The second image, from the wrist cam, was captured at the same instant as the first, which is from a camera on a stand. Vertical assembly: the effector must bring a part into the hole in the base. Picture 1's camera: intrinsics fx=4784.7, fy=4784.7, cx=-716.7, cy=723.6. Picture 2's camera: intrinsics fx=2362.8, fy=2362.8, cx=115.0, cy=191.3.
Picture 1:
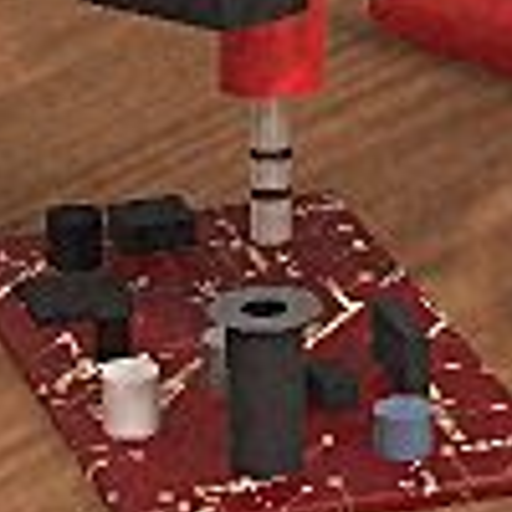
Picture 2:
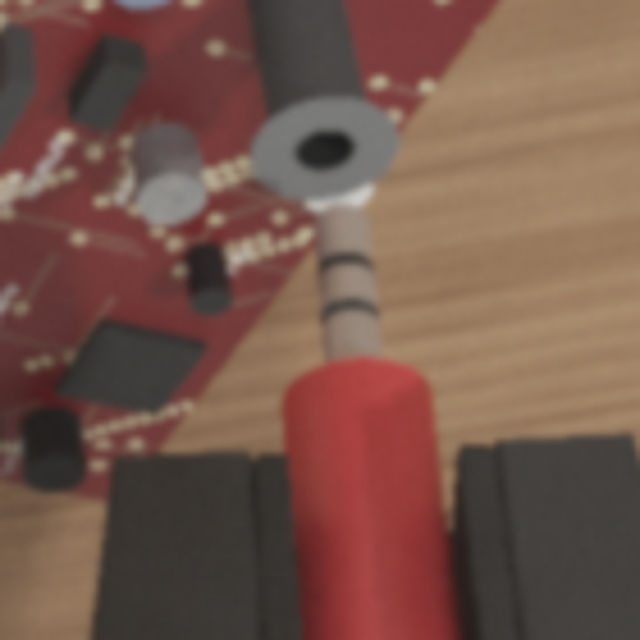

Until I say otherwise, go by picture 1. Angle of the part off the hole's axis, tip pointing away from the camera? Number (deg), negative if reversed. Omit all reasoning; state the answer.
-5
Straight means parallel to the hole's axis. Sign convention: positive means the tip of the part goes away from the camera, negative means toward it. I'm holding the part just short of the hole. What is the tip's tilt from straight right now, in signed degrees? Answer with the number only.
-5
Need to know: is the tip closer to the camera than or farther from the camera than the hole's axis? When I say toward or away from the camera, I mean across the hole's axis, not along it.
Closer
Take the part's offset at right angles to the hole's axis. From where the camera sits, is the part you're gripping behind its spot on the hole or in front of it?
In front
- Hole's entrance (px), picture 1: (264, 308)
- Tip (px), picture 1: (270, 242)
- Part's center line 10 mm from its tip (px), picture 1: (270, 130)
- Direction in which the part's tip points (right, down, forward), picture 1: [0.08, 0.92, 0.37]
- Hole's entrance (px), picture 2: (324, 150)
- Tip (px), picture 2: (340, 214)
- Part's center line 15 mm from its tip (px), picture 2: (358, 414)
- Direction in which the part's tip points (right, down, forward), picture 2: [-0.01, -0.78, 0.62]
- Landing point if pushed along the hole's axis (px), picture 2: (325, 140)
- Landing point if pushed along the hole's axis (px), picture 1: (271, 311)
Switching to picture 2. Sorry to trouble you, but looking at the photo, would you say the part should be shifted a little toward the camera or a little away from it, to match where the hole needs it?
away
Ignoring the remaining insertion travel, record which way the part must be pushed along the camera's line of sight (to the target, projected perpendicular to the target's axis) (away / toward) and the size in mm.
Away, 0.9 mm
